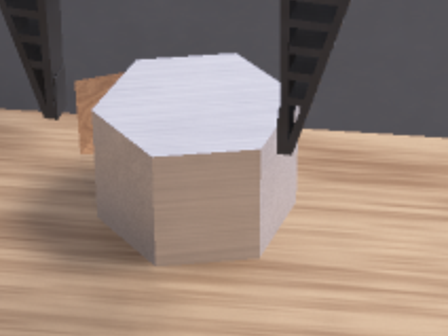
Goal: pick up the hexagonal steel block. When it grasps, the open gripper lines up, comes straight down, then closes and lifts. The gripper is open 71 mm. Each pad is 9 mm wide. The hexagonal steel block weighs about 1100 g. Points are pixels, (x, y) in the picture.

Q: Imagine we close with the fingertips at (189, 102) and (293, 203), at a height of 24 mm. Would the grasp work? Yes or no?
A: No
